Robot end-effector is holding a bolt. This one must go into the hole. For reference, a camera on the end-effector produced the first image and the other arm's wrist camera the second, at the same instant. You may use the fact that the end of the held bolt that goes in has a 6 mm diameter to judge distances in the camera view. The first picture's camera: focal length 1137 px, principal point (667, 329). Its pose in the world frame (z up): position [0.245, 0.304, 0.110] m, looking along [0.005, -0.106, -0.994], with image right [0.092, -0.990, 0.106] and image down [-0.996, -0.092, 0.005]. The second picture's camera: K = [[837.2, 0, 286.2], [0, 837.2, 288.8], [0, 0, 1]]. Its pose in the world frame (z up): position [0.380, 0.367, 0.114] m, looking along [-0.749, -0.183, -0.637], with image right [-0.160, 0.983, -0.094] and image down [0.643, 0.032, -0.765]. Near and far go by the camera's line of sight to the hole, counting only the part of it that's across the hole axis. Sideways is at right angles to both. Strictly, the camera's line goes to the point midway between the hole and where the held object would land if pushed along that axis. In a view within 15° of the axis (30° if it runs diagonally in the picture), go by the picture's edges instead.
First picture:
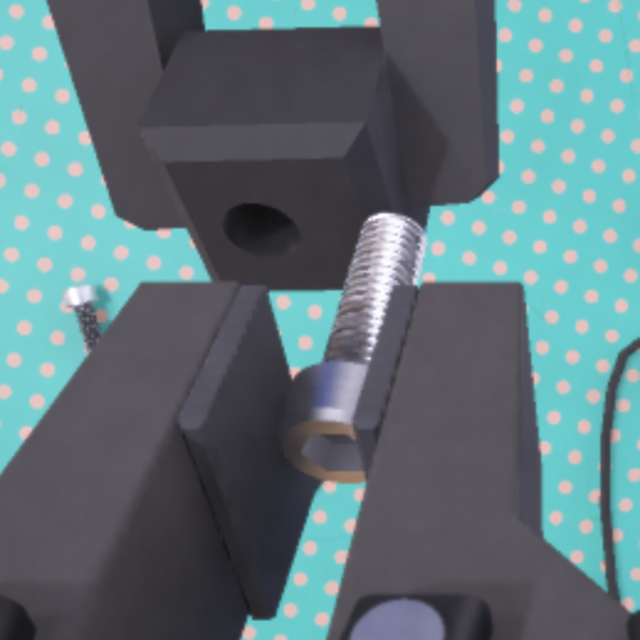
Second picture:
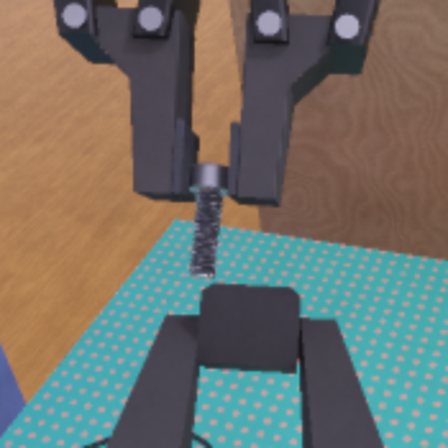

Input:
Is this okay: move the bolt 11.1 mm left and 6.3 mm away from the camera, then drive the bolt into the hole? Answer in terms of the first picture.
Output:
Yes. It's already straight, so go ahead.
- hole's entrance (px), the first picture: (261, 230)
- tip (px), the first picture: (394, 236)
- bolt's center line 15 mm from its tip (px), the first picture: (359, 366)
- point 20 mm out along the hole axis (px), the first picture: (202, 409)
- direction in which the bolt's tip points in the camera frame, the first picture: [0.03, -0.75, 0.67]
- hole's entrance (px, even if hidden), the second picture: (262, 291)
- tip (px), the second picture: (202, 277)
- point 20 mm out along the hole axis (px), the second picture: (268, 198)
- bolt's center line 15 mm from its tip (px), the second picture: (209, 206)
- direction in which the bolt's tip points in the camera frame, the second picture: [-0.09, 0.99, -0.13]
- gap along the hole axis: 2.1 mm
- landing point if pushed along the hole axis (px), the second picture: (201, 287)
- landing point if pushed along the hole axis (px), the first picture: (398, 219)
